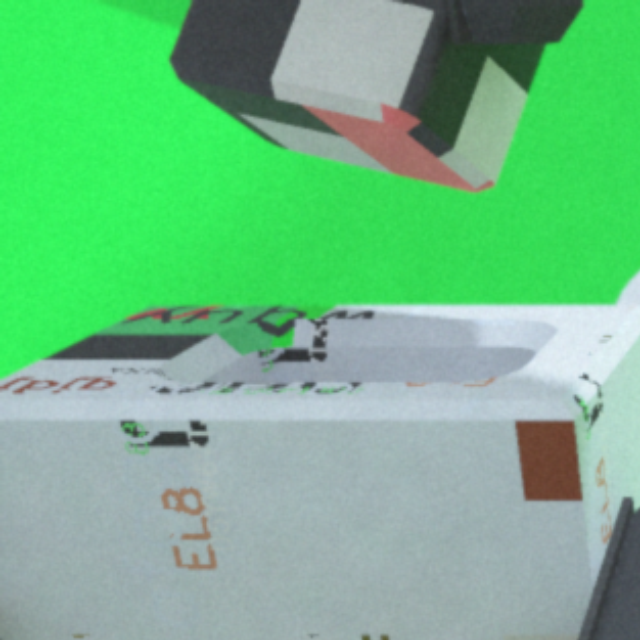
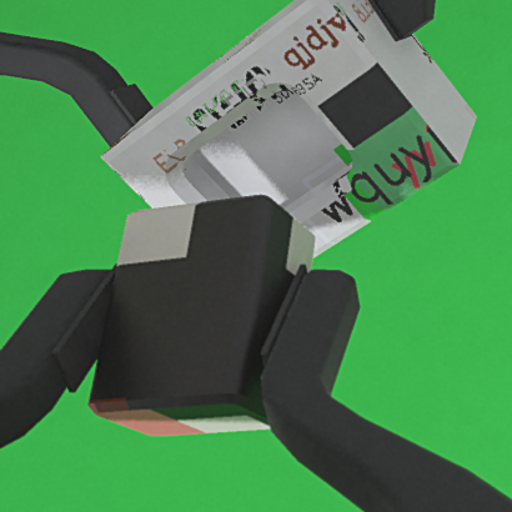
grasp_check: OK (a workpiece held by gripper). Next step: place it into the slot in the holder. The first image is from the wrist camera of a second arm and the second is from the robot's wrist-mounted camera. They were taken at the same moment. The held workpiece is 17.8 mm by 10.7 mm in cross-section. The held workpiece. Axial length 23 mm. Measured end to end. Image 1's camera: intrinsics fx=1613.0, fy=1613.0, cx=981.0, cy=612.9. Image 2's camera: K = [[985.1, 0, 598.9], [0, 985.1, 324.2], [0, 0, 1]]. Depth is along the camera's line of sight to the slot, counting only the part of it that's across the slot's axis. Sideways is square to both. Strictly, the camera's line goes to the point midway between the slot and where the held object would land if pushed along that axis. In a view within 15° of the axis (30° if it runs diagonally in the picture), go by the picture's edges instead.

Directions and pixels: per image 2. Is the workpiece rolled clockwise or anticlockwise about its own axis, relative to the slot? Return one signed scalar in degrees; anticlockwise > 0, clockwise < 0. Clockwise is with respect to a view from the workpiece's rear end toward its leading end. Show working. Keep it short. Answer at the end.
Across its leading end, its midline runs from (160,229) to (289,213)
Matched to the slot, that would run from (180,239) to (271,202)
So it's rolled about 20° clockwise
Answer: -20

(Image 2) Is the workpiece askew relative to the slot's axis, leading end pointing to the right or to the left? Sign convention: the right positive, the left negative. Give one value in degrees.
-22

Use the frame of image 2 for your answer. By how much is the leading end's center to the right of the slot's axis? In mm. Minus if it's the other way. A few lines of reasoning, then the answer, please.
Leading end at (224,221), slot at (263,171)
Gap along the axis ≈ 13.1 mm
Pushed straight in, it lands at (261,170)
Its miss has a component of 1.8 px to the left
Scale that way ≈ 8.82 px/mm
Offset = 1.8 / 8.82 = 0.2 mm
Answer: -0.2

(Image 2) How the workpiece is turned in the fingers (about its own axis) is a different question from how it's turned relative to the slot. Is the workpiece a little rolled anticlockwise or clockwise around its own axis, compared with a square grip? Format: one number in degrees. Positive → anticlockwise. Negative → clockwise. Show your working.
Across its leading end, its midline runs from (160,229) to (289,213)
Square in the fingers, that would run from (150,220) to (298,222)
So it's rolled about 15° anticlockwise
Answer: 15

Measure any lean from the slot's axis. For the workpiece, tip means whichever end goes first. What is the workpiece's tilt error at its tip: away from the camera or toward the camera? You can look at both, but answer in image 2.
The tip is off by 27° toward the camera.
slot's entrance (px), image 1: (365,348)
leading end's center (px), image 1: (330,136)
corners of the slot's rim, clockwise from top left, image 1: (168,375), (253,324), (542,324), (491,375)
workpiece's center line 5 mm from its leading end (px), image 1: (359,61)
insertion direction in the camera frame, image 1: [0.00, 0.91, 0.41]
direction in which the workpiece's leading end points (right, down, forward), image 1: [-0.30, 0.95, -0.10]
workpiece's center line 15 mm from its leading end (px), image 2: (202,350)
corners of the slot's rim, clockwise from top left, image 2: (169,172), (285,87), (357,170), (243,247)
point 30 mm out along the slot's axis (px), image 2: (164,306)
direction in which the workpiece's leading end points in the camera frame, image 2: [0.01, -0.93, 0.36]
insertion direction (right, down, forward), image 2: [0.03, -0.56, 0.83]
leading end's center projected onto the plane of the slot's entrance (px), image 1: (364,349)

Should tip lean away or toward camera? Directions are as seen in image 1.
away

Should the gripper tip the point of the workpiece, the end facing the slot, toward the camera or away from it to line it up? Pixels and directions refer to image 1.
Away from it
